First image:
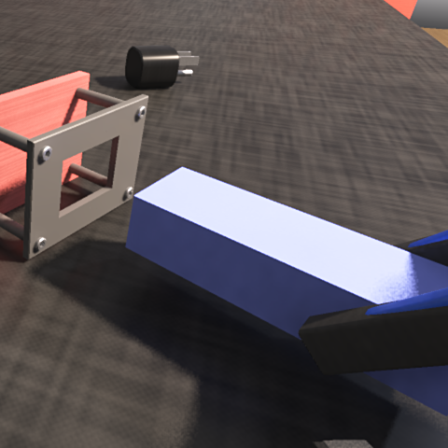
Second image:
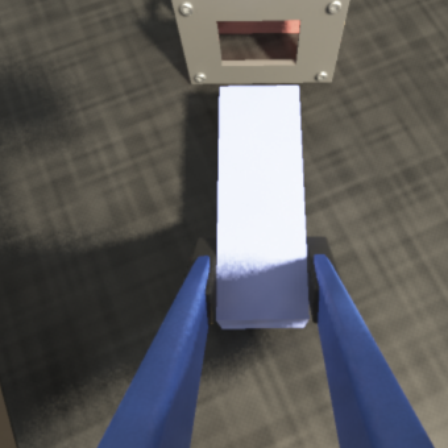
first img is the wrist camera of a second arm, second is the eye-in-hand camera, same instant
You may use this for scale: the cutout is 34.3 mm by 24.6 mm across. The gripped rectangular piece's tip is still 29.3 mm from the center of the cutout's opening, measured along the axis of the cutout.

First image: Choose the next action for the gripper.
It's lined up and straight, so slide it straight in.
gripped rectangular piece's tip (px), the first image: (154,206)
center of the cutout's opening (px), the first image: (89,175)
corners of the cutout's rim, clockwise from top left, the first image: (63,160), (119,135), (112,188), (58,218)
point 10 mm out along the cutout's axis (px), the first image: (110,185)
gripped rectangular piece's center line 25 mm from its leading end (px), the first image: (221,236)
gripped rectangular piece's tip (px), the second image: (259,103)
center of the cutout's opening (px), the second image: (258,44)
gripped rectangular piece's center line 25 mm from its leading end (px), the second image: (260,157)
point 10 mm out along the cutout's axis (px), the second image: (259,63)
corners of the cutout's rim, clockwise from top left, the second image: (215,21), (300,20), (296,65), (221,66)
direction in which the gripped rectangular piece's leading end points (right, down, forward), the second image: [-0.02, -0.96, 0.28]
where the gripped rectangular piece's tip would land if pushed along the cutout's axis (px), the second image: (258,45)
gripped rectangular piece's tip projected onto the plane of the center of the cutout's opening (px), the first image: (89,177)
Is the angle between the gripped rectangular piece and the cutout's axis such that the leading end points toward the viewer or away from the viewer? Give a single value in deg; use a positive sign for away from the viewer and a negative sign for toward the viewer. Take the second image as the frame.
0
